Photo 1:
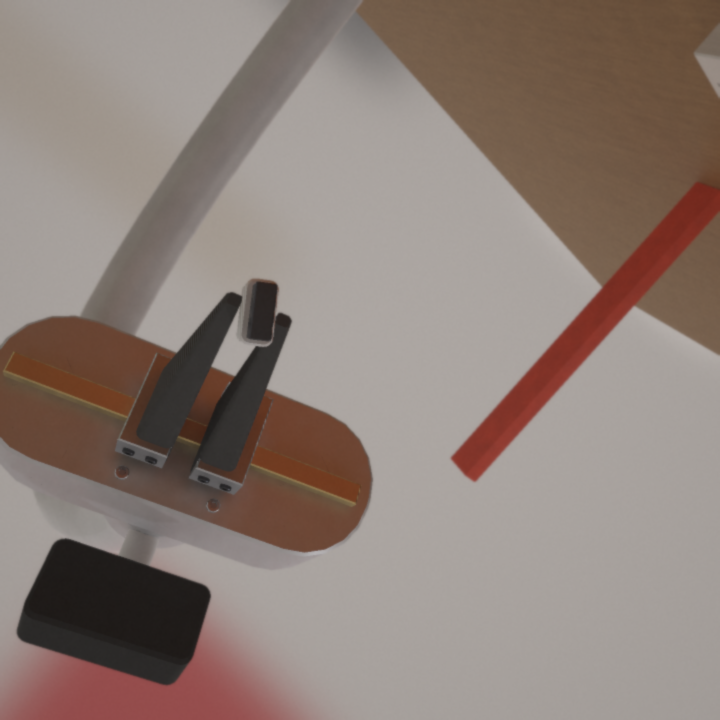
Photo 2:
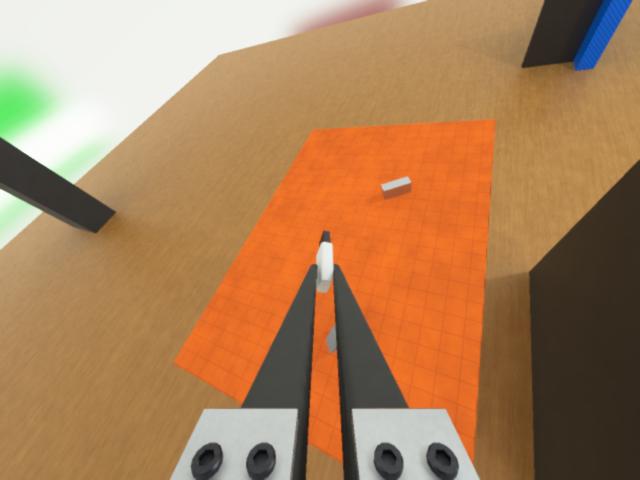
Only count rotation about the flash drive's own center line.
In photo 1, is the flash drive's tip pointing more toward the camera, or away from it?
toward
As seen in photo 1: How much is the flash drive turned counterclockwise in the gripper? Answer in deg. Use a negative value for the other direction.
+16
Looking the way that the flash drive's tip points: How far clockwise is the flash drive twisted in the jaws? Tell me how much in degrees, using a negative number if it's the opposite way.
+16
